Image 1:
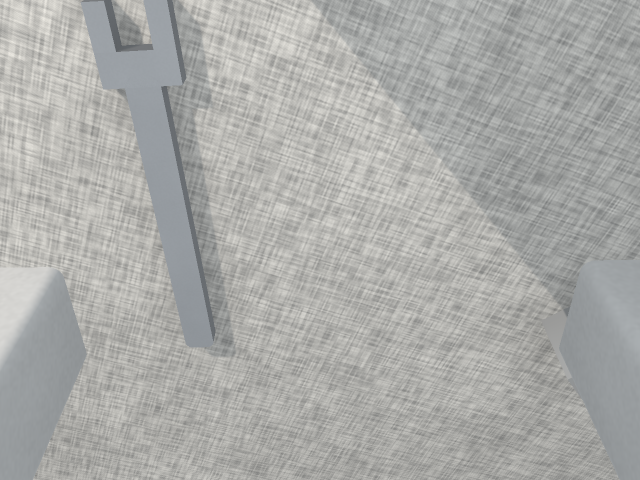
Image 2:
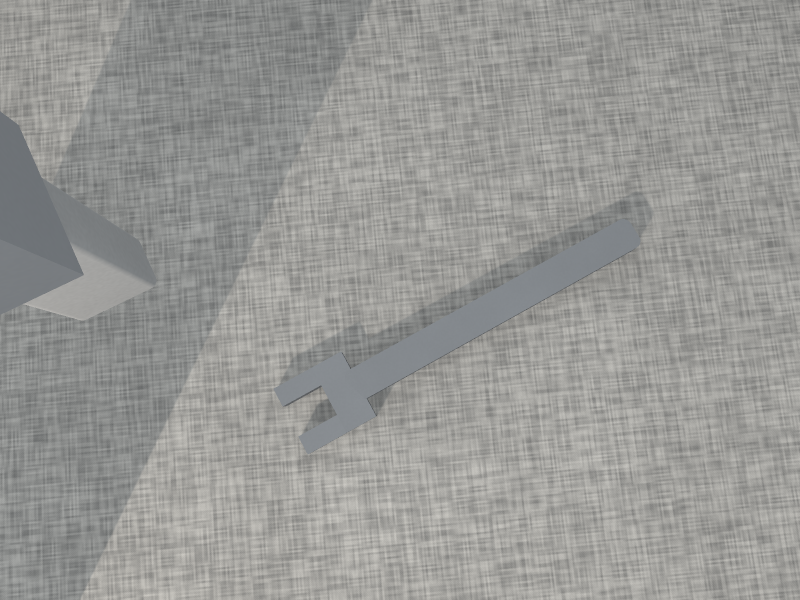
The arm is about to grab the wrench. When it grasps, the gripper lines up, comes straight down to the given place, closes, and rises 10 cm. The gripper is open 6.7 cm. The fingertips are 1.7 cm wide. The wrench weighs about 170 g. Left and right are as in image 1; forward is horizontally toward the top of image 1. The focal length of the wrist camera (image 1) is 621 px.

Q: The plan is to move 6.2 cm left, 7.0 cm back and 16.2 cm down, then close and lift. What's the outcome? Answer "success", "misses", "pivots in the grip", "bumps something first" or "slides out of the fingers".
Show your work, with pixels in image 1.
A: Open fingertips: (88, 188) and (250, 186)
Their height above the table: 1.2 cm
Way in: clear.
Between the pads: nothing. They close 0.4 cm short of it.
Answer: misses

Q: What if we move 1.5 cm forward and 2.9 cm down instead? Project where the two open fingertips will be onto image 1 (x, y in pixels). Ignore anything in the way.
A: (113, 123) and (528, 118)

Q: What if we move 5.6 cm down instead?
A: (162, 140) and (478, 136)
